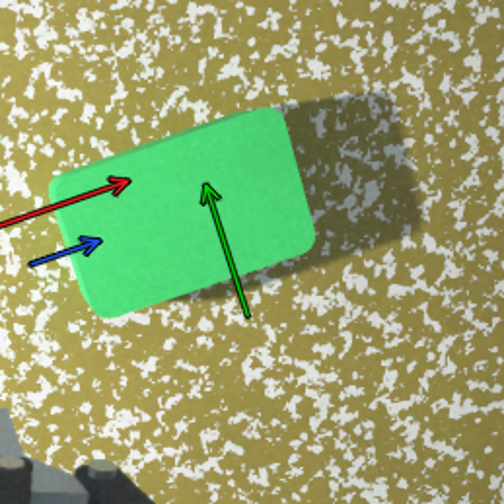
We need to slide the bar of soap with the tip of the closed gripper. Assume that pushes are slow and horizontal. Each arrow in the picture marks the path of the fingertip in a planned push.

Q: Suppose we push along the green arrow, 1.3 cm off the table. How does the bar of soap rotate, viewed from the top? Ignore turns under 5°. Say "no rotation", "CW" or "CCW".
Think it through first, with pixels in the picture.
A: The push goes from (247, 316) to (206, 185).
In the picture, it goes mostly up.
The center of mass is at (176, 212).
The push's line passes right of the center of mass.
Pushing up, right of the center of mass, turns it counterclockwise.
Answer: CCW
